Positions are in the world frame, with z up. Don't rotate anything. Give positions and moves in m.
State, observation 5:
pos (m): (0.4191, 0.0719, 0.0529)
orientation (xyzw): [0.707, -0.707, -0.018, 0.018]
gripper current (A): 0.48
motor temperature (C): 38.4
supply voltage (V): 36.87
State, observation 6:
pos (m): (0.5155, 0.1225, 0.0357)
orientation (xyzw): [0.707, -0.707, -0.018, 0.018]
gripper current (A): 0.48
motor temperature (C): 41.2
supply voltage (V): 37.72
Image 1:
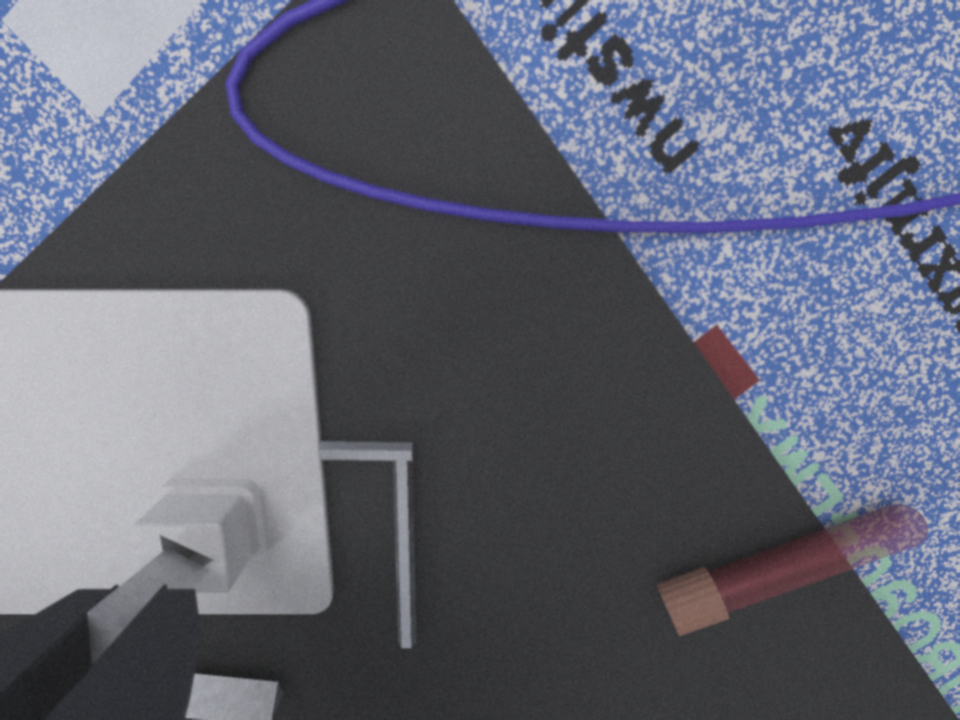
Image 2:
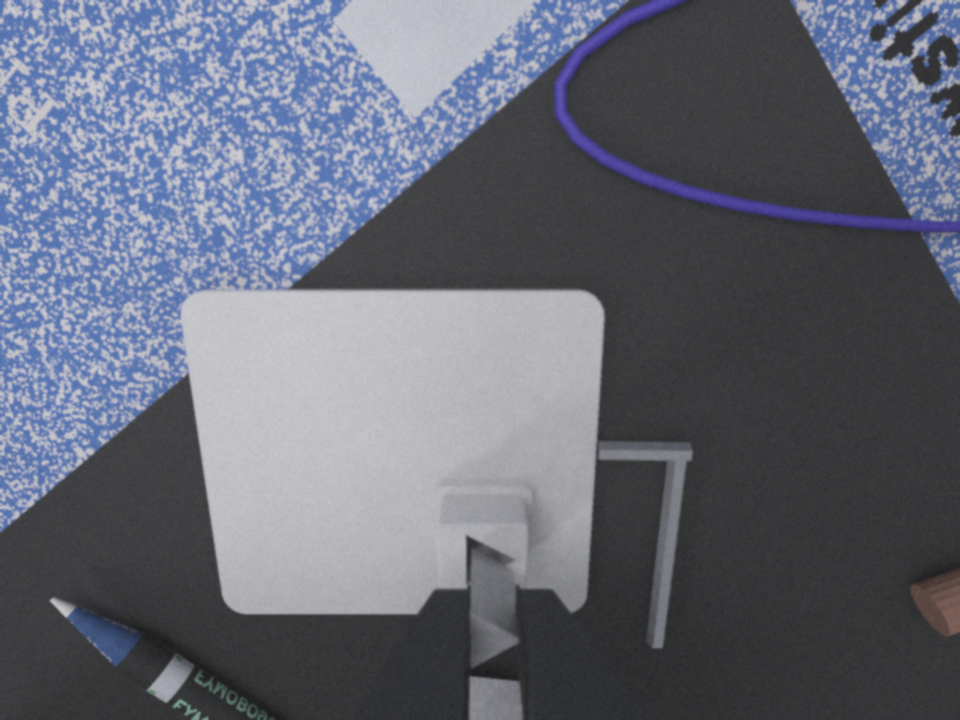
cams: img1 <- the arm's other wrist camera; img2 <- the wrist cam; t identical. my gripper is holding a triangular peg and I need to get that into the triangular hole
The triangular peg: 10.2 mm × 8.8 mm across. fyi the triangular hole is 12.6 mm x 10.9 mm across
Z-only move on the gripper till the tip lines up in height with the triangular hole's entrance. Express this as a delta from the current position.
(0.0000, 0.0000, -0.0010)

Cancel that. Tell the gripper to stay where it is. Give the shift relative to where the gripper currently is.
(0.0000, 0.0000, 0.0000)

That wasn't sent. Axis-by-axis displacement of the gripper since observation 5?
(0.0964, 0.0506, -0.0172)
